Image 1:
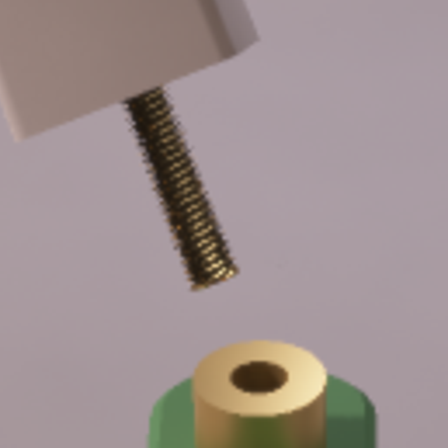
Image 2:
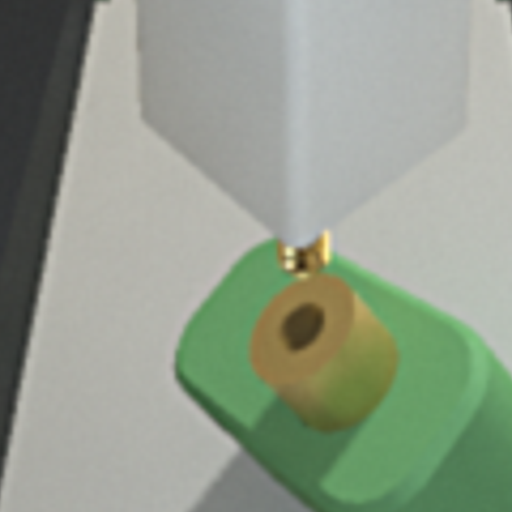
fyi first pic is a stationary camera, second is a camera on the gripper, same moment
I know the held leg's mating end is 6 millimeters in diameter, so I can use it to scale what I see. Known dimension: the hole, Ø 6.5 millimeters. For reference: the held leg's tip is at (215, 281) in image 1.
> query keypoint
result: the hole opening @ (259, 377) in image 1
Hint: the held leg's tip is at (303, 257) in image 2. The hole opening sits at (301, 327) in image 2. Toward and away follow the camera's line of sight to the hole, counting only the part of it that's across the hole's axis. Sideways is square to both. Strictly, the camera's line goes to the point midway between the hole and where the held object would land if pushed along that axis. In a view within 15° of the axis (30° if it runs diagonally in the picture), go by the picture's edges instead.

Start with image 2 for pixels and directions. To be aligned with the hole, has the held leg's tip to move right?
no
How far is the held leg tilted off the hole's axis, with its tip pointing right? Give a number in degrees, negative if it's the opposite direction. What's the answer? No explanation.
-25
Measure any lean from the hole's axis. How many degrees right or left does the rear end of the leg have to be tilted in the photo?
25° left.
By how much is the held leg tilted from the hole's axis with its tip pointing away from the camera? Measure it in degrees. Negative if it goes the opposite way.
20
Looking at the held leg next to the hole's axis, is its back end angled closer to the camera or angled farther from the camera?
closer
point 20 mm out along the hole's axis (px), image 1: (256, 218)
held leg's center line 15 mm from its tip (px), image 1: (164, 151)
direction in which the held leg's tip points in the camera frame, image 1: [0.36, 0.89, 0.27]
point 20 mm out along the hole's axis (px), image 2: (207, 224)
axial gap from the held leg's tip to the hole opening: 9.8 mm
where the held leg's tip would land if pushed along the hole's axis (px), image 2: (346, 307)
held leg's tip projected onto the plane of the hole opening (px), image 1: (218, 357)
